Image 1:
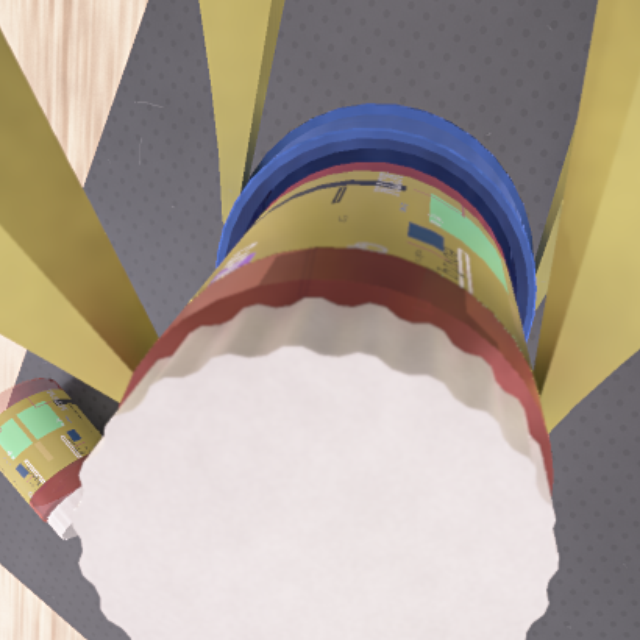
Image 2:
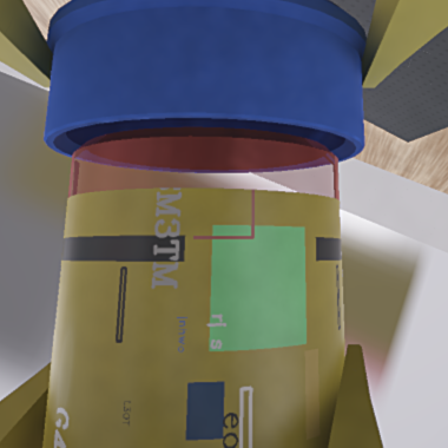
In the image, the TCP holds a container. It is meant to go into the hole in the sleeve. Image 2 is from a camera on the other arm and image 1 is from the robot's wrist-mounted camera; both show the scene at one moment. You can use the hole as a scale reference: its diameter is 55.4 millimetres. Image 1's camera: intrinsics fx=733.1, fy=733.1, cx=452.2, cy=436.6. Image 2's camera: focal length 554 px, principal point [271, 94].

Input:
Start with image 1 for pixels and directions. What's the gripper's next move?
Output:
It's lined up and straight, so guide it straight in.
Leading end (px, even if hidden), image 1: [377, 299]
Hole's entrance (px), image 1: [377, 299]
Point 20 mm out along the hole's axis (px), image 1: [368, 339]
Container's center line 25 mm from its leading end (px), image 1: [366, 352]
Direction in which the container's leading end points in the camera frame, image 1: [-0.01, -0.51, 0.86]
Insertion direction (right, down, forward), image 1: [-0.01, -0.51, 0.86]
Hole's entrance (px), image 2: [208, 152]
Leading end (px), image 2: [208, 152]
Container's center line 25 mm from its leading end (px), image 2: [204, 282]
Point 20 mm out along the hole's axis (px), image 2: [205, 254]
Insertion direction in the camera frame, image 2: [0.00, -0.96, 0.28]
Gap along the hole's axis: 0.0001 m
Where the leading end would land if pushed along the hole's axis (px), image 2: [208, 152]
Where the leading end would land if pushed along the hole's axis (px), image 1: [377, 299]
